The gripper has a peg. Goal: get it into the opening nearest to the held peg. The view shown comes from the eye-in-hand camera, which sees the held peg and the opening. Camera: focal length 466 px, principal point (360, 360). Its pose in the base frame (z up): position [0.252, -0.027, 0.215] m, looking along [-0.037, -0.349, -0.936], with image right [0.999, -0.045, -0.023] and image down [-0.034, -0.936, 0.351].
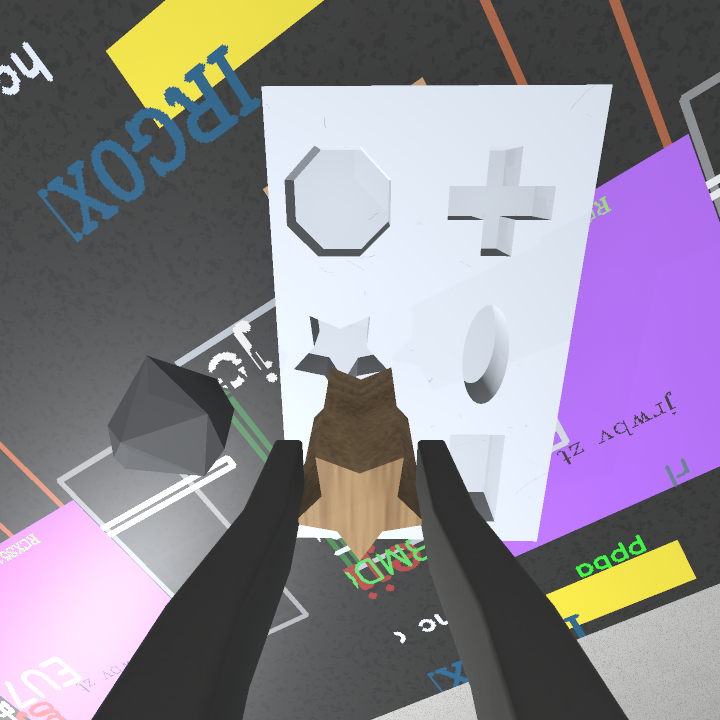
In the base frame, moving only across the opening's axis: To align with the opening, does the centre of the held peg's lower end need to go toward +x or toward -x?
-x

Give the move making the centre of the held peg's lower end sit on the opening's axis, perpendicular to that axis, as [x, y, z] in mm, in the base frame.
[-8.4, 10.8, 0.0]

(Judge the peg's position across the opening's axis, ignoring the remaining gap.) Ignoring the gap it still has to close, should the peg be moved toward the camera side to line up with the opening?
Yes

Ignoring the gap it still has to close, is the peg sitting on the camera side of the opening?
No

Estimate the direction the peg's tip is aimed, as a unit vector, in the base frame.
[-0.01, 0.03, -1.00]

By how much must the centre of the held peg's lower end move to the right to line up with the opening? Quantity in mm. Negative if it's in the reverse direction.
-10.0

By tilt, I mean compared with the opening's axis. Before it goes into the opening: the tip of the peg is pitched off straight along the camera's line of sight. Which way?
Toward the lens

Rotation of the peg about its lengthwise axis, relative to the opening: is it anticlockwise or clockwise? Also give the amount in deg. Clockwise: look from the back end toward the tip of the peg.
0 deg

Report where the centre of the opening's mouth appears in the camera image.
(340, 355)

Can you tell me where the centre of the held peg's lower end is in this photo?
(361, 404)

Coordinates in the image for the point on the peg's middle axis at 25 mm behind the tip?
(360, 441)

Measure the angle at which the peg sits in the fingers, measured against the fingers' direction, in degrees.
2

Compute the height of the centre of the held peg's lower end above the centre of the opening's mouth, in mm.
23.9

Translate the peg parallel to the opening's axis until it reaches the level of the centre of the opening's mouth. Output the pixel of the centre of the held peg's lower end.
(362, 379)
